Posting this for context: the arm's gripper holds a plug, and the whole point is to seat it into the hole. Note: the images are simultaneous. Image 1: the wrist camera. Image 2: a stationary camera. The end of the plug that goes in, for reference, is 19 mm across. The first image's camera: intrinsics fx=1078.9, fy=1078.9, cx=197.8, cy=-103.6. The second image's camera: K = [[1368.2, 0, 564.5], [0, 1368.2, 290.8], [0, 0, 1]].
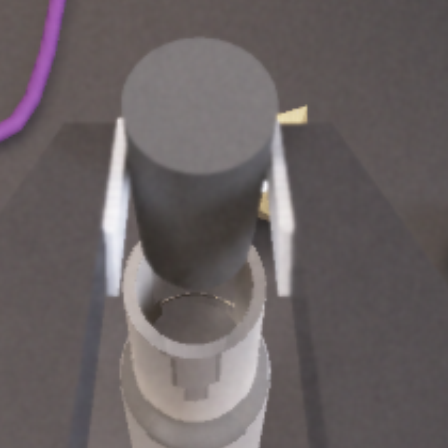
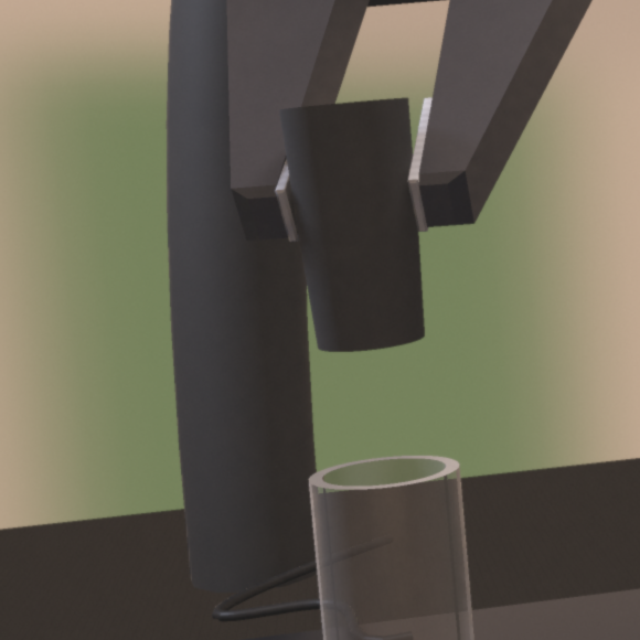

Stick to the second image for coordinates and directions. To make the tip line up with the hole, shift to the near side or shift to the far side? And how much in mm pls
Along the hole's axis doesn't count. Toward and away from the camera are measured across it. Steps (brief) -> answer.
The second image: tip at (371, 341), hole at (384, 471)
The first image: tip at (195, 235), hole at (194, 283)
Let g be the gap along the axis, d the offset away from the second image's camera, and s the offset to the right in the second image
s ≈ -0.2 mm
In the second image it looks 20.9 mm out along the axis: 0.98 g + 0.2 d = 20.9
In the first image it looks 7.1 mm out along the axis: 0.34 g - 0.92 d - 0.2 s = 7.1
Solving: g = 21.3 mm, d = 0.2 mm
So: 0.2 mm to the near side

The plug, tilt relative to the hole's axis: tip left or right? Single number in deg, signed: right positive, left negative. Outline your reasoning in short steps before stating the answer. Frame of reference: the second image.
Tip at (371, 341)
30 mm back along its center line: (350, 154)
If it were straight, that would be at (355, 154)
The difference has a component of 5.0 px left
At about 6.39 px/mm, that's 5.0 / 6.39 = 0.8 mm
Its tail end leans asin(0.8 / 30) = 2° that way, so its tip points right
So: 2

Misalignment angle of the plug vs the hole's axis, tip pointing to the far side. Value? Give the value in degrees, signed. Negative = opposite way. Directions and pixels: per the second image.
3

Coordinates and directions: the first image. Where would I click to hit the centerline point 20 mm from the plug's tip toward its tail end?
(197, 171)

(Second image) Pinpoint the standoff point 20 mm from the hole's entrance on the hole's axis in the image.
(373, 349)

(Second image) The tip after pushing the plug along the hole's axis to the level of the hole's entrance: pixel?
(383, 471)

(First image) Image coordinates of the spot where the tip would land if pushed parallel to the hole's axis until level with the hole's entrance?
(196, 284)
